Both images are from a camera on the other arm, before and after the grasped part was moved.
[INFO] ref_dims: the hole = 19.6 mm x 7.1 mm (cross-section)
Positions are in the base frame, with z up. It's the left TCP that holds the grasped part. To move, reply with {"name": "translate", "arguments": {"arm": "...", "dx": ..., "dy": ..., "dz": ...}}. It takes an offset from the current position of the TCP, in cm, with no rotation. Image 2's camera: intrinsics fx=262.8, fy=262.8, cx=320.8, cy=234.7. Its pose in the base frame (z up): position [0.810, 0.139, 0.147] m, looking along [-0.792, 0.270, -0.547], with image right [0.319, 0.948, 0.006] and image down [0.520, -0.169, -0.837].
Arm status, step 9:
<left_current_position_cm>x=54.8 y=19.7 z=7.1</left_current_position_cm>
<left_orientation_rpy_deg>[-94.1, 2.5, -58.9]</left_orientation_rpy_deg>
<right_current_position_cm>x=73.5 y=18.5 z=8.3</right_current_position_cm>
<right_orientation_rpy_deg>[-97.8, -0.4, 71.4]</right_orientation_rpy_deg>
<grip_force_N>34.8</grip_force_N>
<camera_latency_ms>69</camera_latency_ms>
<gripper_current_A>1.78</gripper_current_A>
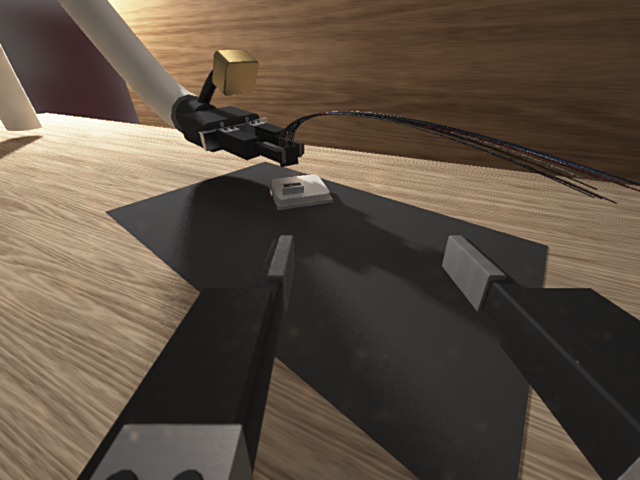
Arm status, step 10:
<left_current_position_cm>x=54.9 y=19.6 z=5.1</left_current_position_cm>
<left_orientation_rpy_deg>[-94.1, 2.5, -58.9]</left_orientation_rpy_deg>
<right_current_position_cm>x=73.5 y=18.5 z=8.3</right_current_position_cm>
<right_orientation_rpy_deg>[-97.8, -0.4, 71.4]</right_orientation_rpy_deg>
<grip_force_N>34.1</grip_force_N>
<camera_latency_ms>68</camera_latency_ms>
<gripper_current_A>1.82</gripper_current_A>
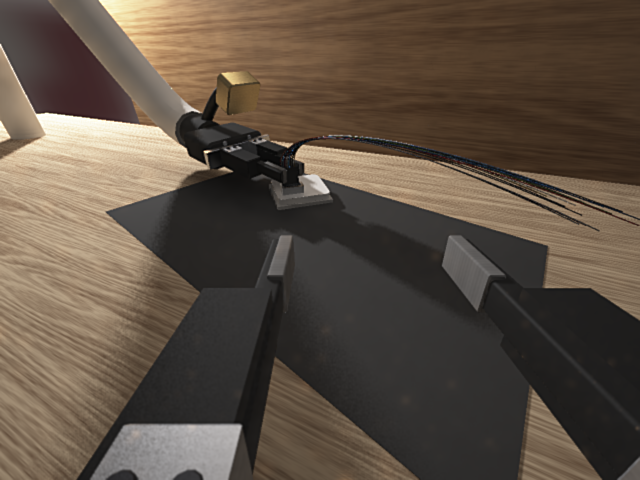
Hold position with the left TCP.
{"name": "translate", "arguments": {"arm": "left", "dx": 0.0, "dy": 0.0, "dz": 0.0}}
